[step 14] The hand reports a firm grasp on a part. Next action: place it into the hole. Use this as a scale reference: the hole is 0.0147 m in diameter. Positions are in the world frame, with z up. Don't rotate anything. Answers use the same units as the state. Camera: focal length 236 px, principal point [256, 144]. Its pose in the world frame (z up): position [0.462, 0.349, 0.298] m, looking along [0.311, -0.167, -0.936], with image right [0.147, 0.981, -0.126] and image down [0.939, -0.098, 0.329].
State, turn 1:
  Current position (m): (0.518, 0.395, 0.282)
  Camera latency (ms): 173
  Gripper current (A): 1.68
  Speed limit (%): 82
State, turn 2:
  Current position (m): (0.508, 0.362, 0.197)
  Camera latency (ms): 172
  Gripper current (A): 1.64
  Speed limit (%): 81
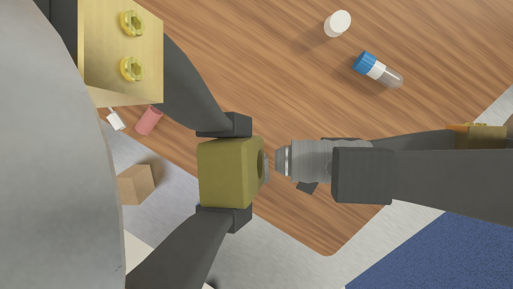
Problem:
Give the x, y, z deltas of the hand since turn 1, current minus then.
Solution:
(-0.010, -0.033, -0.085)
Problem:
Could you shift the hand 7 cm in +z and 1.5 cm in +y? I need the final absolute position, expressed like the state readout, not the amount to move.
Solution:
(0.508, 0.377, 0.267)
